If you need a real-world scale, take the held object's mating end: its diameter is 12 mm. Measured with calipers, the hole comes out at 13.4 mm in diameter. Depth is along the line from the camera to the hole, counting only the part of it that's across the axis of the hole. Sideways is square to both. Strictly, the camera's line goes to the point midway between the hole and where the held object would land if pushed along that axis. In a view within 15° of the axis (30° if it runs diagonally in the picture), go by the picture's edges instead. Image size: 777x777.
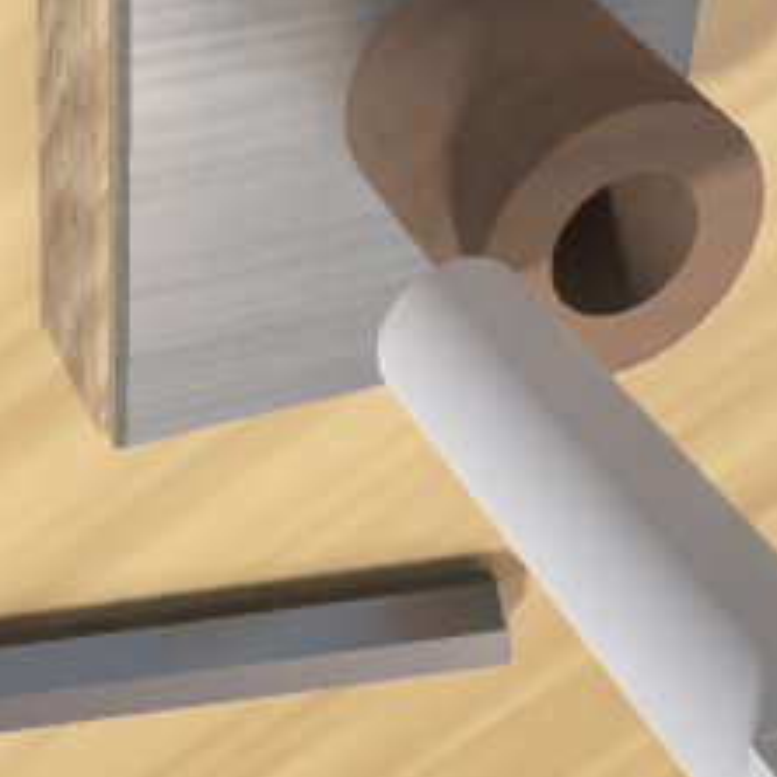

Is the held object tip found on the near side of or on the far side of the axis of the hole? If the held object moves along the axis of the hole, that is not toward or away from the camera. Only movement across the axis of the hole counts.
near side
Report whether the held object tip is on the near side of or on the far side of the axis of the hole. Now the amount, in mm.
near side, 14.1 mm
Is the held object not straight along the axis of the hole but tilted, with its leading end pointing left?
yes
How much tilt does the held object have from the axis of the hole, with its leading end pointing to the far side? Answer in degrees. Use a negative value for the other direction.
+1
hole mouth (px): (625, 245)
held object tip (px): (453, 331)
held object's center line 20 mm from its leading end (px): (606, 511)
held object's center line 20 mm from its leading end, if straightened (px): (600, 523)
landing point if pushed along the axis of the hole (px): (402, 265)
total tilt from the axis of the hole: 3°
